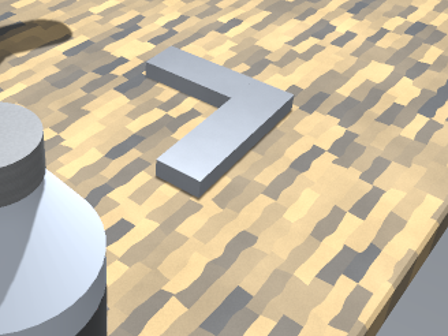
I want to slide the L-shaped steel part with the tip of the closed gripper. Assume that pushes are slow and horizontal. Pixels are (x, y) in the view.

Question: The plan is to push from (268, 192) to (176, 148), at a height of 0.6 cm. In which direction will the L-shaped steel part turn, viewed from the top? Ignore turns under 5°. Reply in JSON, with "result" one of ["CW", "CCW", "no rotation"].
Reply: {"result": "CW"}
